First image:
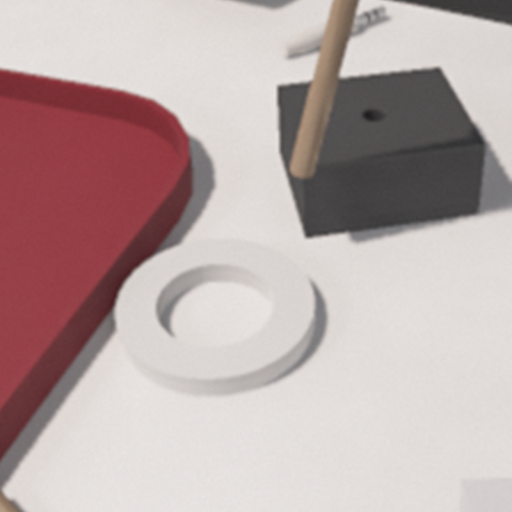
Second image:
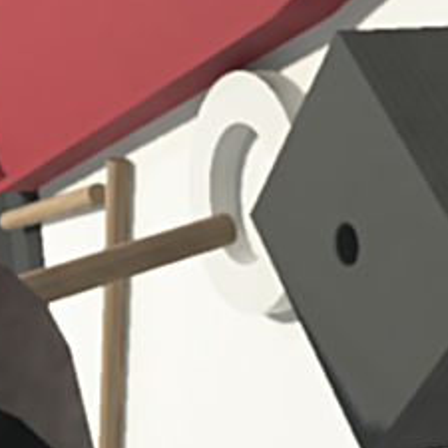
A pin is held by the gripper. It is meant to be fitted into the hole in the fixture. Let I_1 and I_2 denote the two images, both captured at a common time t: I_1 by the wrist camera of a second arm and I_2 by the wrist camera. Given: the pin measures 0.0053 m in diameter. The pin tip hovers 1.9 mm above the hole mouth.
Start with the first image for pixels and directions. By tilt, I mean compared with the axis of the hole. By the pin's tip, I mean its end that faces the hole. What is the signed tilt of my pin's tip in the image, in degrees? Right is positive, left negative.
-13°
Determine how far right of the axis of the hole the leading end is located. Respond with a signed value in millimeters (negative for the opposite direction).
-16.8
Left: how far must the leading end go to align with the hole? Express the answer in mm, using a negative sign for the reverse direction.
-16.8
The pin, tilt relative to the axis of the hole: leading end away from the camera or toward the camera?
toward
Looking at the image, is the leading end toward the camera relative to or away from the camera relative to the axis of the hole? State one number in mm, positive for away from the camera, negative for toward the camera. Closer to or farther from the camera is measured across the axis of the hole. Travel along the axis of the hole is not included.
-25.8
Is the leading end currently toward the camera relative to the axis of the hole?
yes
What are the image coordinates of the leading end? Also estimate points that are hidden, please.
(301, 170)
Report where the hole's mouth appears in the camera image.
(374, 114)
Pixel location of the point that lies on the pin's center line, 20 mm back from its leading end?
(321, 94)
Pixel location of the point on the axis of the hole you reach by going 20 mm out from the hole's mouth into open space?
(375, 42)
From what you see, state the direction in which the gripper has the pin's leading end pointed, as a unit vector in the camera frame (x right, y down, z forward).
[-0.21, 0.75, 0.62]
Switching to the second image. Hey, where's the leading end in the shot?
(226, 228)
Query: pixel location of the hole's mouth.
(346, 245)
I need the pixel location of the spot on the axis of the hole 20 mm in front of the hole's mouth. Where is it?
(207, 256)
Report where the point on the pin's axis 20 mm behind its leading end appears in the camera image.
(117, 263)
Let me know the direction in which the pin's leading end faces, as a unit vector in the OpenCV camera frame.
[0.89, -0.27, 0.36]
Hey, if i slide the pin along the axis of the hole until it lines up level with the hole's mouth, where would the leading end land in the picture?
(237, 227)
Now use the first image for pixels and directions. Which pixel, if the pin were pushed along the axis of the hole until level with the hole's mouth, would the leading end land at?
(301, 177)
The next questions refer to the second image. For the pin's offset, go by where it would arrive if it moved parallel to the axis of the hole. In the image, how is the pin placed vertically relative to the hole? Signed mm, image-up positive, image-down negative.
+3.7 mm
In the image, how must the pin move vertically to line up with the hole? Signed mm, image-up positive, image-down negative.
-3.7 mm
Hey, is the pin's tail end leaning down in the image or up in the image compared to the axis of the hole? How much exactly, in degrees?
11° down
